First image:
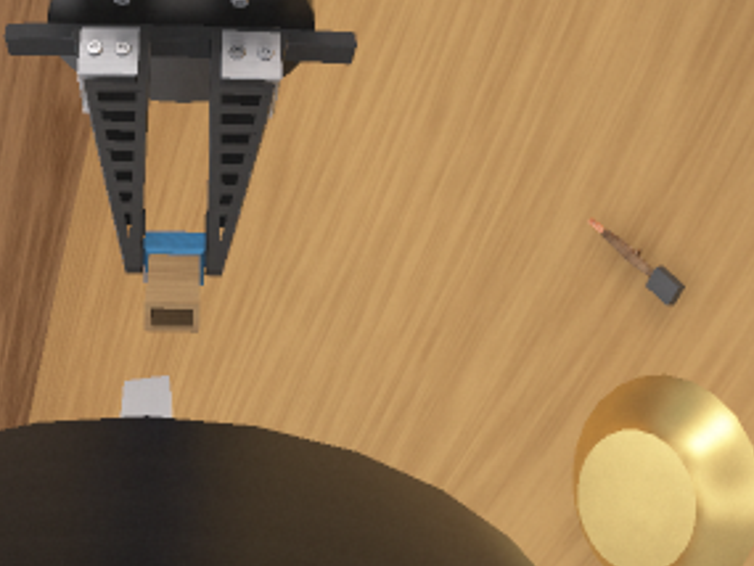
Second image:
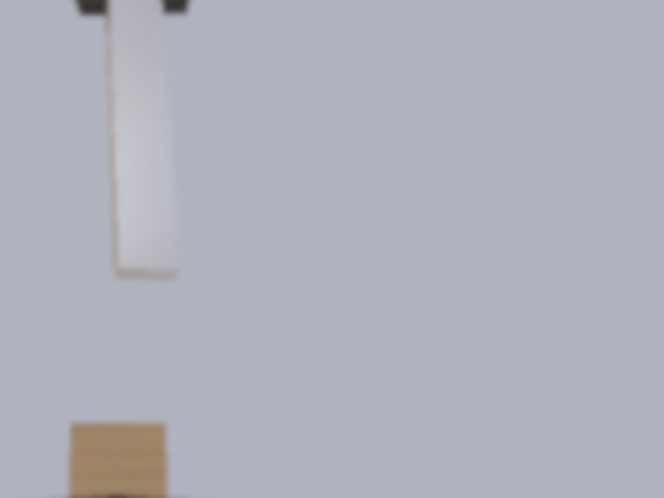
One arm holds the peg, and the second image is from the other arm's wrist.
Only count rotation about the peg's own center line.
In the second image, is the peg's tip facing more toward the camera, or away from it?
Toward
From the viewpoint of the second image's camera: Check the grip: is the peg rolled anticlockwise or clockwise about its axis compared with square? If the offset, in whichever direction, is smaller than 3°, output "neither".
Clockwise
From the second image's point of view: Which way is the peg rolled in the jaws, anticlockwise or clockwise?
Clockwise
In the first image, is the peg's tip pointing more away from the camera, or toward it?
Away
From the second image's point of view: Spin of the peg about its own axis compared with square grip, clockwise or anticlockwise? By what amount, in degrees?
Clockwise, 9°
